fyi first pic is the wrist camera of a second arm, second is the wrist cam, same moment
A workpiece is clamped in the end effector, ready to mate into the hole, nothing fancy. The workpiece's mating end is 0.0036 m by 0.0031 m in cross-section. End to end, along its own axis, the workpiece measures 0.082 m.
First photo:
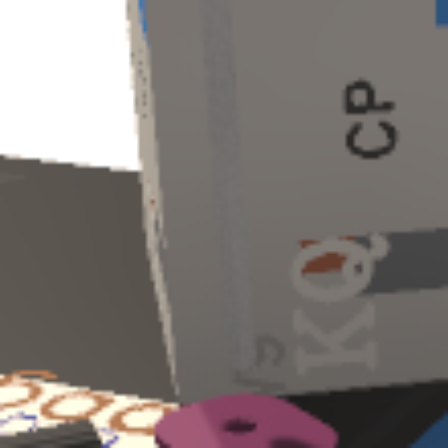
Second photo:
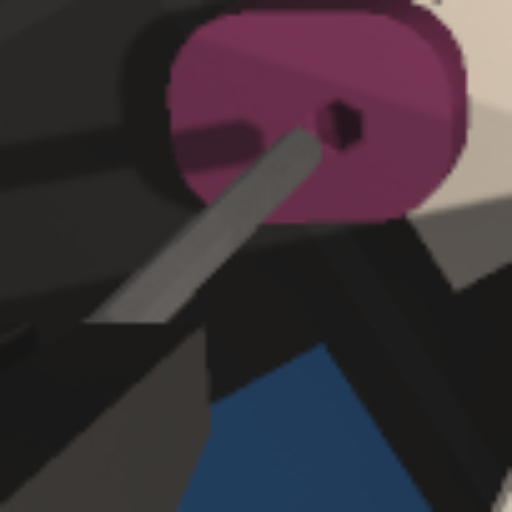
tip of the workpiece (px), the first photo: (241, 367)
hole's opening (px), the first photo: (241, 425)
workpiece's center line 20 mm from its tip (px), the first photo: (229, 197)
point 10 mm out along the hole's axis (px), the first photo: (235, 344)
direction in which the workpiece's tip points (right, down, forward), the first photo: [0.05, 0.90, 0.44]
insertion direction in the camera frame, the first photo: [0.04, 0.90, 0.43]
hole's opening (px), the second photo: (336, 127)
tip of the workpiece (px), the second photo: (300, 149)
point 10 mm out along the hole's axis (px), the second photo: (307, 157)
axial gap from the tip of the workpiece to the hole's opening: 7.6 mm
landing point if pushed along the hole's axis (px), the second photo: (322, 126)
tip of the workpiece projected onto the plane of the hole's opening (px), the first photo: (245, 428)

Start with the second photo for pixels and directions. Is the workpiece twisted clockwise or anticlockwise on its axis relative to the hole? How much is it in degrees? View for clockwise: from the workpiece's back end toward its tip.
0 degrees

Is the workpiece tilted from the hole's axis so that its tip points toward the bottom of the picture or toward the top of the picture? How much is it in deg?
0 degrees

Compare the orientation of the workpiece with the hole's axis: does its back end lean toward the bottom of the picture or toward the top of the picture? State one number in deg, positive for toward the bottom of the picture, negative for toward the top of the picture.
0
